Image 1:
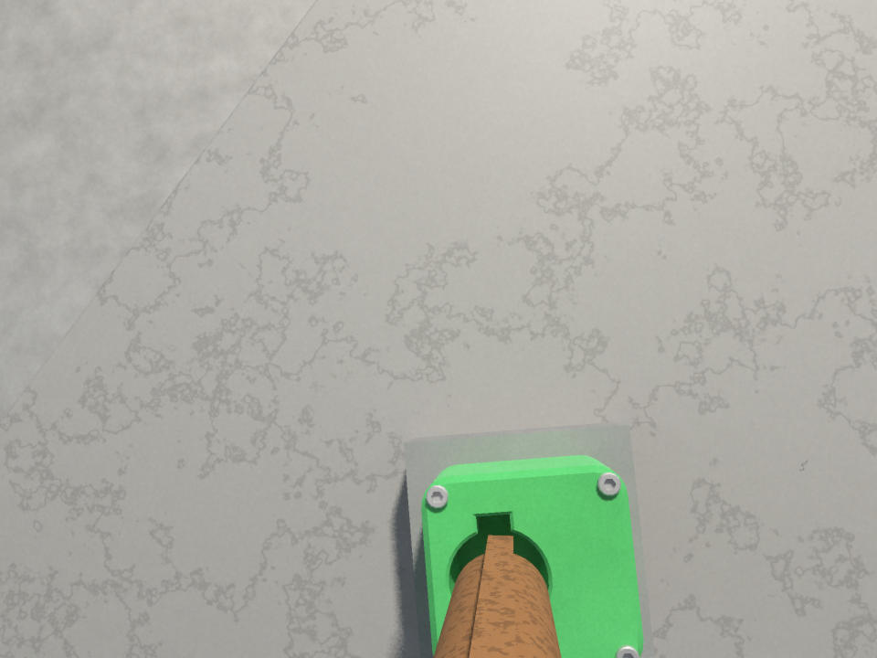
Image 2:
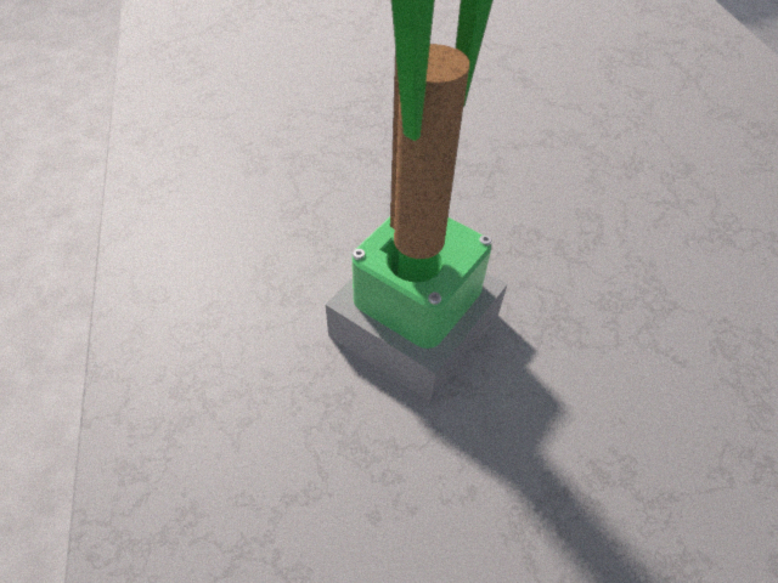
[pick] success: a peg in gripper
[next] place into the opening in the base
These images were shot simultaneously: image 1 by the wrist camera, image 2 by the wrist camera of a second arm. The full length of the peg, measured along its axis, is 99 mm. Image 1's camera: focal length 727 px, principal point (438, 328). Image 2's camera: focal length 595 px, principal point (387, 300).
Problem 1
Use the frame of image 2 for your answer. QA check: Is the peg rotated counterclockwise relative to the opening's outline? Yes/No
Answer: No
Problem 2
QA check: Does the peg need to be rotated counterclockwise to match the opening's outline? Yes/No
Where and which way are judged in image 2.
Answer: Yes
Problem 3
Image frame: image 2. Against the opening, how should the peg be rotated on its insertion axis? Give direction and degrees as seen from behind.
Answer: Anticlockwise 5°
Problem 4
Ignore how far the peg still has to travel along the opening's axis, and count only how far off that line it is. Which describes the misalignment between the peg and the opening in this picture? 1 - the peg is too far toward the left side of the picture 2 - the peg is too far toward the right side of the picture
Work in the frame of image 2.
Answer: 2
